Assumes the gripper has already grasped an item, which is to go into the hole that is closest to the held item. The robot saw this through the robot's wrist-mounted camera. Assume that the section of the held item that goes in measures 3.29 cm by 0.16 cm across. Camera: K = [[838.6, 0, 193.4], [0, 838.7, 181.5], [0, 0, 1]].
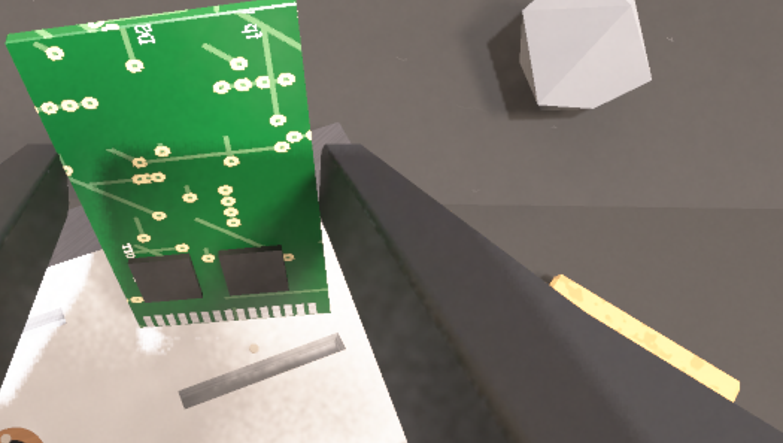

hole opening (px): [262, 369]
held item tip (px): [233, 317]
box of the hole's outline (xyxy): [177, 332, 346, 409]
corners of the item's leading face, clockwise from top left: [140, 320], [330, 305], [331, 313], [140, 328]
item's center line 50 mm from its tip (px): [176, 121]
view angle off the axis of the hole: 19°
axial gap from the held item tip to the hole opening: 30.5 mm
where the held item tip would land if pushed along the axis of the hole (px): [231, 374]
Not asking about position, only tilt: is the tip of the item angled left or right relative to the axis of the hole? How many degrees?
right, 10°
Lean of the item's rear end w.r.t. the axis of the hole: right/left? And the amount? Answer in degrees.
left, 10°
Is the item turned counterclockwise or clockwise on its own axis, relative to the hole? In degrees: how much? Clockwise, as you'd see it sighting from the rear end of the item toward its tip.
clockwise, 20°
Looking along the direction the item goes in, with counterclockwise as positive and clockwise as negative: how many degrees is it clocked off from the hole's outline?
-20°
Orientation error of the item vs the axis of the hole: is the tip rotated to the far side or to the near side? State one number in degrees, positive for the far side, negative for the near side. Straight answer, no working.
-6
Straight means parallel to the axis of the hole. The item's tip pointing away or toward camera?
toward
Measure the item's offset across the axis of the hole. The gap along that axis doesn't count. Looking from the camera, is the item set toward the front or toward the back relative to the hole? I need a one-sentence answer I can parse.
It is set toward the front.
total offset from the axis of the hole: 6.5 mm
